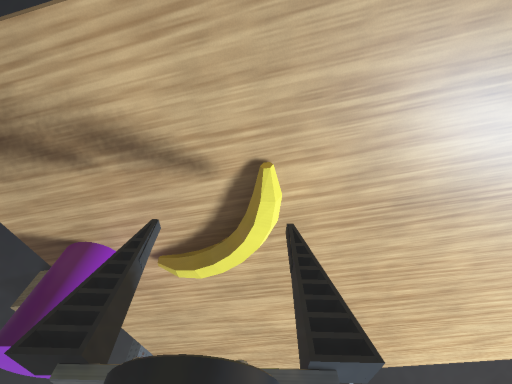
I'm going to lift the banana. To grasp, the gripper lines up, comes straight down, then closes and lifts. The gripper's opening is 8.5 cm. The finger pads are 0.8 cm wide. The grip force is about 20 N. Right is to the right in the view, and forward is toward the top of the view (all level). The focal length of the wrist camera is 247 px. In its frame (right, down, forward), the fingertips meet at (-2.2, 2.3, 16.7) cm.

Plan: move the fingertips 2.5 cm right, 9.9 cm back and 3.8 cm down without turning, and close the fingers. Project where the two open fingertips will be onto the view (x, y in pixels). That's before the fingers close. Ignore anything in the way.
(218, 266) and (300, 269)

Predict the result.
A finger hits the banana on the way in.
